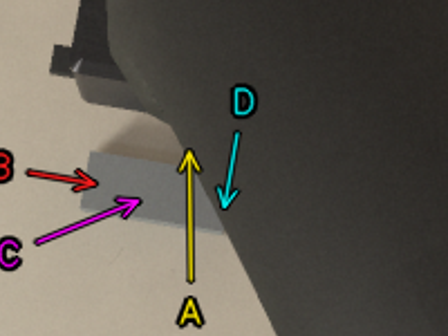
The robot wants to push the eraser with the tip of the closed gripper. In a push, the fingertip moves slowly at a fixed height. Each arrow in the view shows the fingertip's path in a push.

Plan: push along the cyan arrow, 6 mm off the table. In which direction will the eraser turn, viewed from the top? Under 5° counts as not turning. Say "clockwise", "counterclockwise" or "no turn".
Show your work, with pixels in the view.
The push goes from (237, 132) to (224, 207).
In the view, it goes mostly down.
The center of mass is at (157, 193).
The push's line passes right of the center of mass.
Pushing down, right of the center of mass, turns it clockwise.
Answer: clockwise
